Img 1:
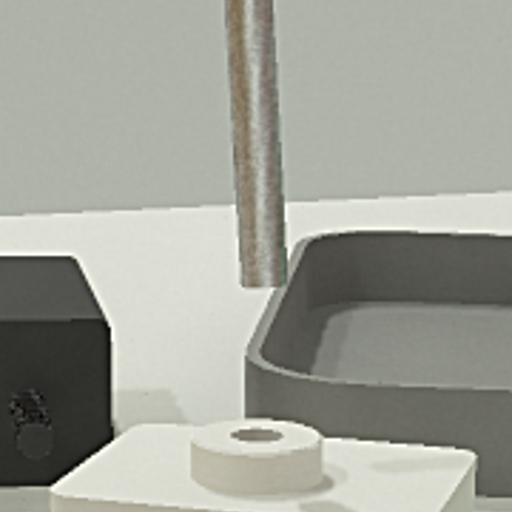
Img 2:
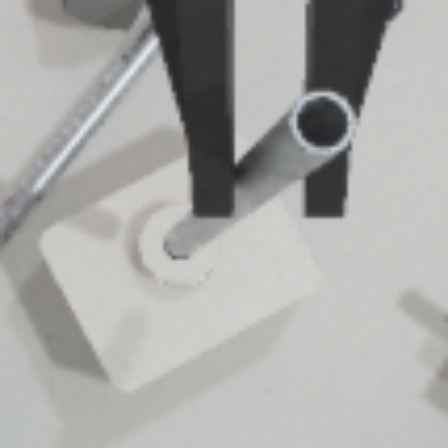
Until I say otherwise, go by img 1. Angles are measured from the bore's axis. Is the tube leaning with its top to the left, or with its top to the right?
Top to the left

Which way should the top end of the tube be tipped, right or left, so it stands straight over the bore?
It should be tipped right.

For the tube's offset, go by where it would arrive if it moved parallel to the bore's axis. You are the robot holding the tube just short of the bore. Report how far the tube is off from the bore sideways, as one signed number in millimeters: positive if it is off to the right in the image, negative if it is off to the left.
+1 mm

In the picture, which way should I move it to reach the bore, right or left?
left

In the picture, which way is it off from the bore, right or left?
right

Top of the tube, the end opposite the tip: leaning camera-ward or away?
Away
